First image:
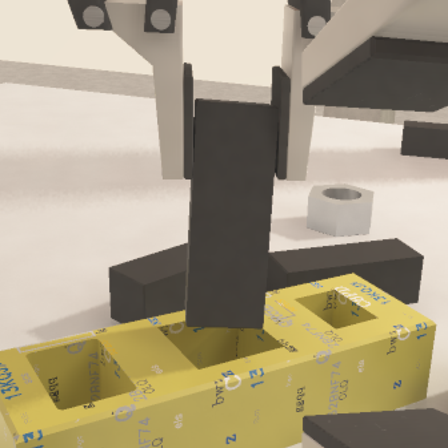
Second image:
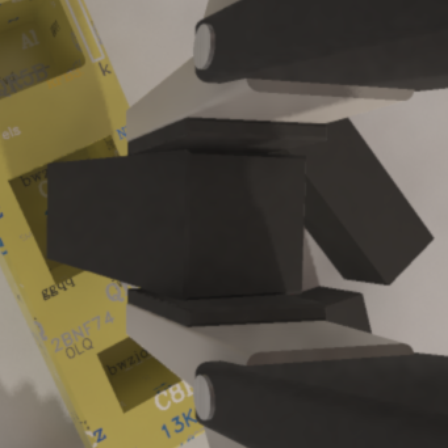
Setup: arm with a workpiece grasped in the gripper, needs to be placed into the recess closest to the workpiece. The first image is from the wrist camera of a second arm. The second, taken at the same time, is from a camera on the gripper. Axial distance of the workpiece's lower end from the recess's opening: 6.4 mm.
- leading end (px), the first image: (222, 316)
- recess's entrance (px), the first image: (220, 336)
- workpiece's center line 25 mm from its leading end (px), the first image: (227, 229)
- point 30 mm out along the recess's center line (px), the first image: (221, 238)
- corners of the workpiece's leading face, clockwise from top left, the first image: (186, 305), (253, 307), (260, 328), (187, 326)
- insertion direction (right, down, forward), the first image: [-0.05, 0.92, 0.38]
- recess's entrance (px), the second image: (83, 209)
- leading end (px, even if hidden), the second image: (90, 211)
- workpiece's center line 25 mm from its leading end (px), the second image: (140, 215)
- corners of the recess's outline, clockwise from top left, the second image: (7, 179), (110, 134), (155, 236), (55, 285)
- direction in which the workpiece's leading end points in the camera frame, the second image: [-0.42, -0.05, 0.90]
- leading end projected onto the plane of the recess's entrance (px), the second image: (83, 211)
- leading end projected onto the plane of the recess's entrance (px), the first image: (222, 336)

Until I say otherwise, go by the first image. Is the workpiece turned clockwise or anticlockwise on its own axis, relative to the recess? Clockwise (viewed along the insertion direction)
clockwise

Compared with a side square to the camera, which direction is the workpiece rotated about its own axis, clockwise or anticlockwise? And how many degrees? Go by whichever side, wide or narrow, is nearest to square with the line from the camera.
4 deg anticlockwise

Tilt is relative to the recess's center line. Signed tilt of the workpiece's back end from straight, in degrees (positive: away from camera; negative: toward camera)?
+9°

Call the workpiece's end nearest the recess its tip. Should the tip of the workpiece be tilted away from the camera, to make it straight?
Yes

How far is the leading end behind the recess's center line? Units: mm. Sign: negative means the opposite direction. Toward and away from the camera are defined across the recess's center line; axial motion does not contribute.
0

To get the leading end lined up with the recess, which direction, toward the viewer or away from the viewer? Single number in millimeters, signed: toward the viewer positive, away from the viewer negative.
0

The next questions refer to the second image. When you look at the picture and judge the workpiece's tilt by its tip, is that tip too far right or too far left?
The tip is too far left.

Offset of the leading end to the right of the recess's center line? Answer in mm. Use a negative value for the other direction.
0
